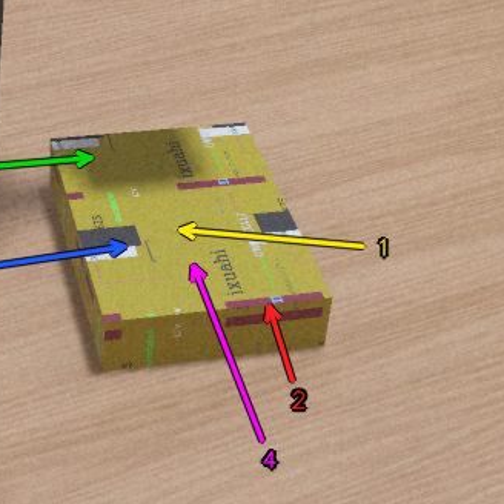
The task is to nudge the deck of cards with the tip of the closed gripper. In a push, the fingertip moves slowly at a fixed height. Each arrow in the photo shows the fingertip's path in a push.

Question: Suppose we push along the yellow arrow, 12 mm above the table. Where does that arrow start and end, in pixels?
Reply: From (362, 246) to (180, 230)

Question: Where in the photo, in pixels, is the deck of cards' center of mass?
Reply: (179, 236)

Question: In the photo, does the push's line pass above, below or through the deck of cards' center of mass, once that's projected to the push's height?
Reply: Through it

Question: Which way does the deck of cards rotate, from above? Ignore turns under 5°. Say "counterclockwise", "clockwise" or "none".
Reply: none
